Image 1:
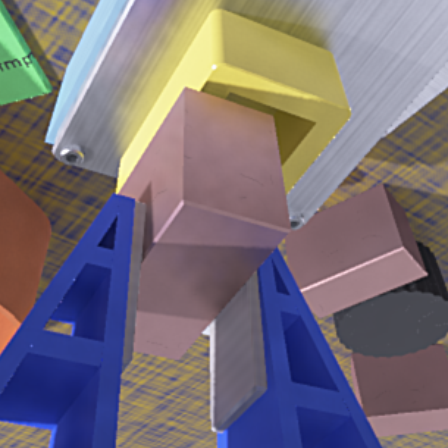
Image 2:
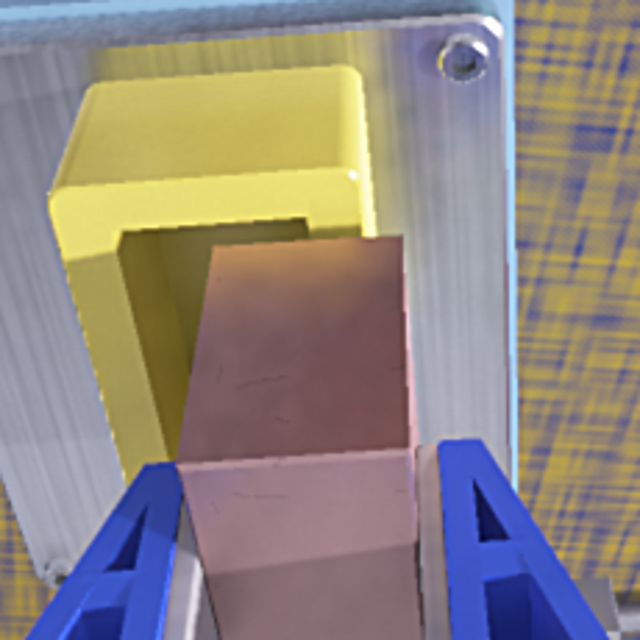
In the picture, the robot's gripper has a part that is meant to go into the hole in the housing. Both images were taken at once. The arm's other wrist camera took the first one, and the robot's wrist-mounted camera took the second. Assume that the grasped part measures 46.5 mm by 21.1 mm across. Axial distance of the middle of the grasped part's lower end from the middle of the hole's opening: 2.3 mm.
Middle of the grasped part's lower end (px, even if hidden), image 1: (183, 168)
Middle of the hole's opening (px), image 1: (225, 174)
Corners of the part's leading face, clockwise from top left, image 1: (185, 86), (270, 115), (181, 236), (104, 216)
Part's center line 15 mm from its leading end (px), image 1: (182, 229)
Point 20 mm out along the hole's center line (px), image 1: (229, 256)
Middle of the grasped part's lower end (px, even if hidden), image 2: (327, 378)
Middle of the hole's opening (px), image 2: (236, 367)
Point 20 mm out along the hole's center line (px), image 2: (218, 523)
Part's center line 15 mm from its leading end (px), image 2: (322, 494)
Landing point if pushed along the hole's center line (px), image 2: (327, 362)
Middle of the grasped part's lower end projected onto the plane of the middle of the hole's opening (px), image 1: (183, 159)
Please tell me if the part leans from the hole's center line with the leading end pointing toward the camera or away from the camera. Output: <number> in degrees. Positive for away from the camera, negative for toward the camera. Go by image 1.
0
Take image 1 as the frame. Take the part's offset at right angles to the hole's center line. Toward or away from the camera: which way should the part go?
Away from the camera
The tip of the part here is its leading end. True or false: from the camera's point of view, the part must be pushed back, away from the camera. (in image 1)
True
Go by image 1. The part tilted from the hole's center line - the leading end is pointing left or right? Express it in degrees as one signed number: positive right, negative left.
-1
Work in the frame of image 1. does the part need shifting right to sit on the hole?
yes
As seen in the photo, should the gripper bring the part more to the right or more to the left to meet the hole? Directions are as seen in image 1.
It should bring it more to the right.
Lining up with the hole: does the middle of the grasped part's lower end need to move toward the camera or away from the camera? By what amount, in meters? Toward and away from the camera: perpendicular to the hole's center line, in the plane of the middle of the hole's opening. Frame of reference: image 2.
0.001 m away
